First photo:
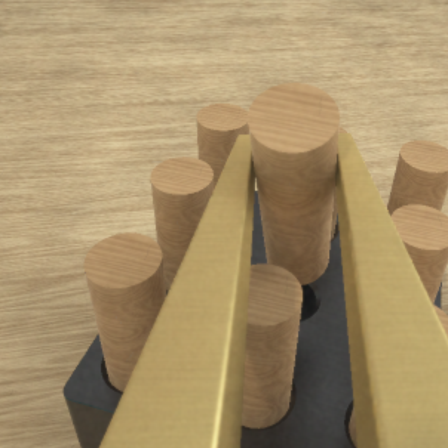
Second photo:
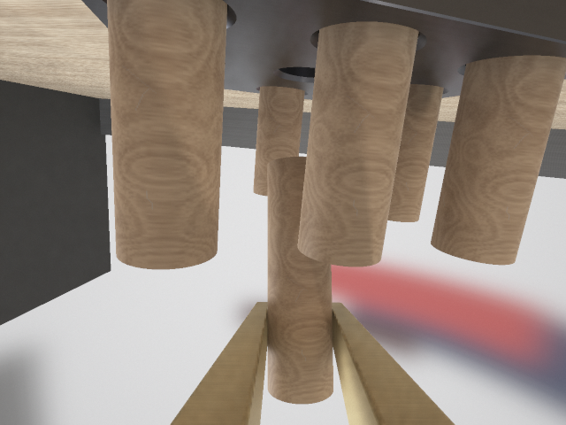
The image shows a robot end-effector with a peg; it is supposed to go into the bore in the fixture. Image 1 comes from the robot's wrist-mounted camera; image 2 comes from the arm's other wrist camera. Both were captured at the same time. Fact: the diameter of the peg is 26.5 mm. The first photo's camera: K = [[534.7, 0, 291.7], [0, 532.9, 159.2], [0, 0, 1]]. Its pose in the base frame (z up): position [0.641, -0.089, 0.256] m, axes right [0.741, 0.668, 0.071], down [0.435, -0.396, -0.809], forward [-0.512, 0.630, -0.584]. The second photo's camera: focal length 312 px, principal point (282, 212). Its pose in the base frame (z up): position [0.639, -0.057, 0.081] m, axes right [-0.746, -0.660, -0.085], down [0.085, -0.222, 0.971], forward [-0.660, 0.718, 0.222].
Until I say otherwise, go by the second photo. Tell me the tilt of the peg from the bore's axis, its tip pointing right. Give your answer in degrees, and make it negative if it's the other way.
-6

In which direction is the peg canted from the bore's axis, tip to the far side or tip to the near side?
Far side

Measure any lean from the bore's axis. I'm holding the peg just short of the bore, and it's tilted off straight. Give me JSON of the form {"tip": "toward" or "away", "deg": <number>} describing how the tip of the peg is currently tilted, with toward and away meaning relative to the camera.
{"tip": "away", "deg": 18}

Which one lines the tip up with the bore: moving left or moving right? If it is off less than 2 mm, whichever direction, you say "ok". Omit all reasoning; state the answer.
ok

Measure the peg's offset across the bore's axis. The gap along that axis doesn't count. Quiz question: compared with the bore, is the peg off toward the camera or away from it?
Toward it

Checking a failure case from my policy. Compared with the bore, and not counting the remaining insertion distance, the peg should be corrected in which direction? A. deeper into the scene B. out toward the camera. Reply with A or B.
A
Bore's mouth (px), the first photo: (288, 296)
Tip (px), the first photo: (297, 255)
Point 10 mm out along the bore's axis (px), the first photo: (290, 282)
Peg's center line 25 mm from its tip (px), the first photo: (296, 227)
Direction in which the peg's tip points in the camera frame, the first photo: [0.02, 0.59, 0.81]
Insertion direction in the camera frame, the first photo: [-0.07, 0.81, 0.58]
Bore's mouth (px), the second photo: (309, 75)
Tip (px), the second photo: (298, 164)
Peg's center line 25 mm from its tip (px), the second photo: (298, 222)
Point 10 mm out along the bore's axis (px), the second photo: (306, 100)
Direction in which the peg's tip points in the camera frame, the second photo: [0.00, -1.00, 0.09]
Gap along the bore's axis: 37.7 mm
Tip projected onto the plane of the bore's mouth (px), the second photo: (307, 70)
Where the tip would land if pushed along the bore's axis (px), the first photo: (291, 312)

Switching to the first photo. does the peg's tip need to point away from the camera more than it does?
no

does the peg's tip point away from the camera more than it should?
yes

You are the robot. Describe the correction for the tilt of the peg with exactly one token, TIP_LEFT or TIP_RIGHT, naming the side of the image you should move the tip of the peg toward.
TIP_LEFT

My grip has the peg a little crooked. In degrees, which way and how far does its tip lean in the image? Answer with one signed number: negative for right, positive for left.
-4°

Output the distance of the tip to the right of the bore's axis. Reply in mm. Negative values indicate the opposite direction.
2.2
